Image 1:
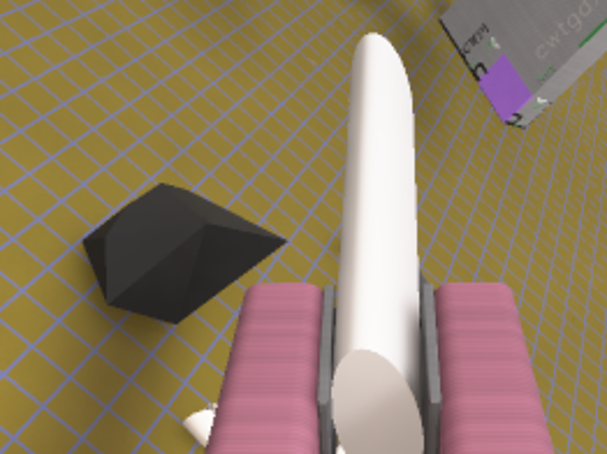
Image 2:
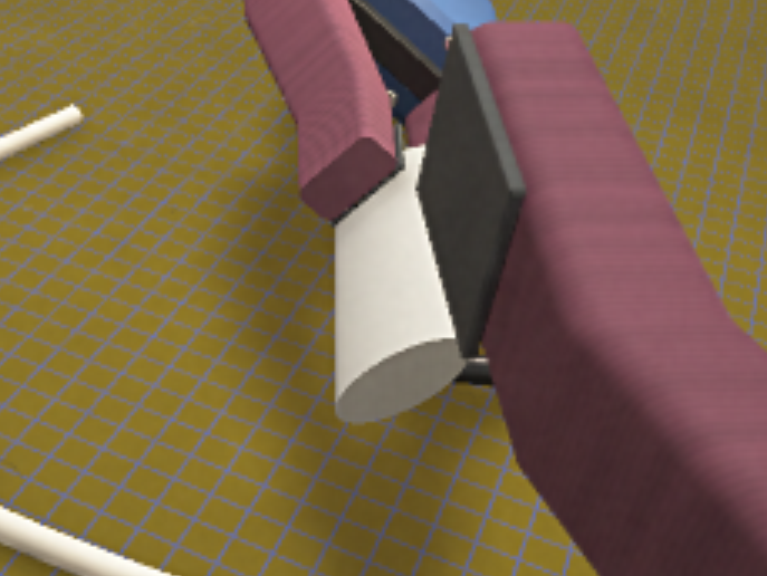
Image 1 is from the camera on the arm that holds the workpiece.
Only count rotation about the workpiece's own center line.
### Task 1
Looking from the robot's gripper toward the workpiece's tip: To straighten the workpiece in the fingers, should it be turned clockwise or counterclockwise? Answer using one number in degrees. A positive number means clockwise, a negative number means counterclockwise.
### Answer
8
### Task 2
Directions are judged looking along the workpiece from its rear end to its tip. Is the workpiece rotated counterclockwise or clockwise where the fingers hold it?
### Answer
counterclockwise
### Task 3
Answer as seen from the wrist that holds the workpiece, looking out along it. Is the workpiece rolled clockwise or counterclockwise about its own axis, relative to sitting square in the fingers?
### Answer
counterclockwise
